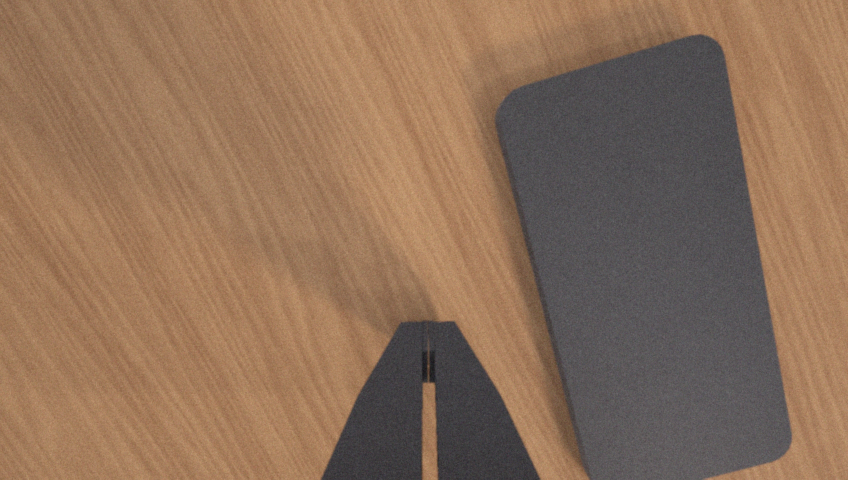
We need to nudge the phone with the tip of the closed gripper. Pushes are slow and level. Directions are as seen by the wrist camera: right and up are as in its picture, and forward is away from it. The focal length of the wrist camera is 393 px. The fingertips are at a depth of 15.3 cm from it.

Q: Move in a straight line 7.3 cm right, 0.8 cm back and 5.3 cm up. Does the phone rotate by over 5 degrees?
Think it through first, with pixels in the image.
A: The push goes from (428, 335) to (626, 196).
In the image, it goes mostly right.
The center of mass is at (646, 283).
The push's line passes above the center of mass.
Pushing right, above the center of mass, turns it clockwise.
Answer: Yes.

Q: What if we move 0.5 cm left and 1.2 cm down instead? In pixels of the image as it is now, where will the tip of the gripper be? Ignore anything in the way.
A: (414, 367)

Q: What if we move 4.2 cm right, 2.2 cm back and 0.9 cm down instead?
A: (556, 379)

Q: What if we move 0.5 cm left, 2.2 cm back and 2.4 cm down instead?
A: (414, 425)
